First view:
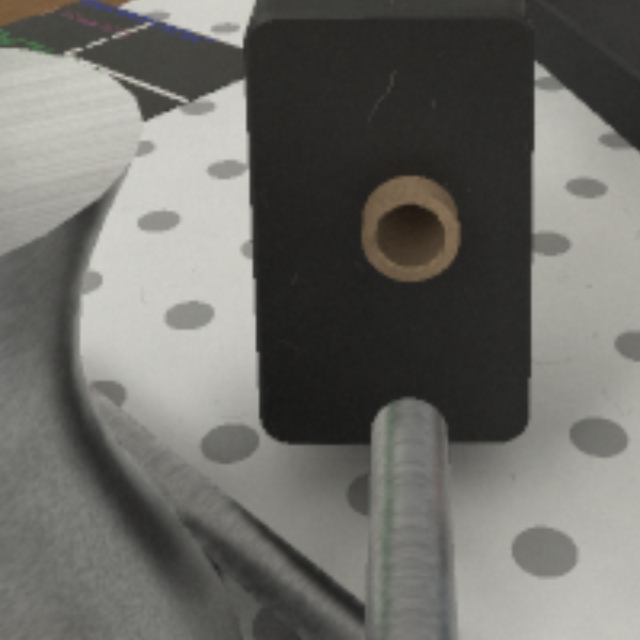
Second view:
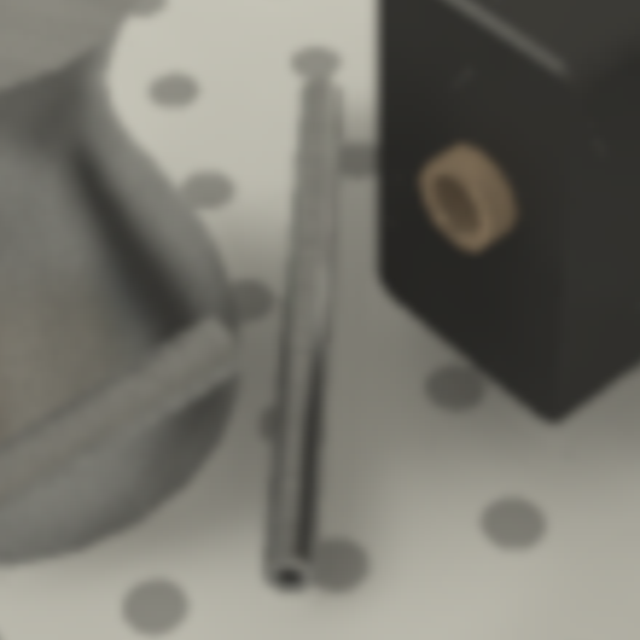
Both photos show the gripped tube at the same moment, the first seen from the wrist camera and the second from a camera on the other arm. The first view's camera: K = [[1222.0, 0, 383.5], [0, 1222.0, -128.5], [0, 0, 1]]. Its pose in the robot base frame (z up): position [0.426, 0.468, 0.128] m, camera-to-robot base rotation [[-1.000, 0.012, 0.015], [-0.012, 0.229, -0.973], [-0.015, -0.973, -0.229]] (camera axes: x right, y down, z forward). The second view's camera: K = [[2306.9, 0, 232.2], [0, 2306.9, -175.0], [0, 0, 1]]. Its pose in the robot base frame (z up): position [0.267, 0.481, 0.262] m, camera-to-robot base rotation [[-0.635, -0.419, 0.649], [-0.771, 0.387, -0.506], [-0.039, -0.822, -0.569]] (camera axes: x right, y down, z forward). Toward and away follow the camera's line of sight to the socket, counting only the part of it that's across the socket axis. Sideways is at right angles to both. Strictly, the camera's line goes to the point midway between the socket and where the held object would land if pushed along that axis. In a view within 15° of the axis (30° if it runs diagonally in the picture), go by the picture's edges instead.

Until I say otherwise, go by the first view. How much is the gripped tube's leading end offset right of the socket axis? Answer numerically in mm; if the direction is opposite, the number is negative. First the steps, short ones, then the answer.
Tip at (409, 432), socket at (410, 237)
Gap along the axis ≈ 39.8 mm
Pushed straight in, it lands at (406, 227)
Its miss has a component of 3.7 px left
Scale that way ≈ 7.62 px/mm
Offset = 3.7 / 7.62 = 0.5 mm
Answer: -0.5
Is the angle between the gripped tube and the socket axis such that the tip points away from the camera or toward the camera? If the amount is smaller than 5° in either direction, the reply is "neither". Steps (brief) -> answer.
If it were straight, the gripped tube would be seen about 38° from end-on
It's seen about 35° from end-on
Its rear end leans 38 - 35 = 3° toward the camera, so its tip points away from the camera
Answer: neither
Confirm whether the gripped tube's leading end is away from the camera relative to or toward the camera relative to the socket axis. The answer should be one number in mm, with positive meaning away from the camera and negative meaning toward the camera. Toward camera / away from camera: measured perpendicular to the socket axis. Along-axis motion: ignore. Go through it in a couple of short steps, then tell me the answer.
The first view: tip at (409, 432), socket at (410, 237)
The second view: tip at (221, 345), socket at (455, 205)
Let g be the gap along the axis, d the offset away from the first view's camera, and s the offset to the right in the first view
s ≈ -0.5 mm
In the first view it looks 18.6 mm out along the axis: 0.5 g + 0.87 d = 18.6
In the second view it looks 33.8 mm out along the axis: 0.86 g + 0.41 d - 0.3 s = 33.8
Solving: g = 39.9 mm, d = -1.5 mm
Answer: -1.5
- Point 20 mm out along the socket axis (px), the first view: (412, 327)
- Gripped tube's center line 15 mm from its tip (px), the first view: (410, 541)
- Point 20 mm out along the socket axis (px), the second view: (343, 278)
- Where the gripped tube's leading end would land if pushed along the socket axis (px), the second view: (453, 195)
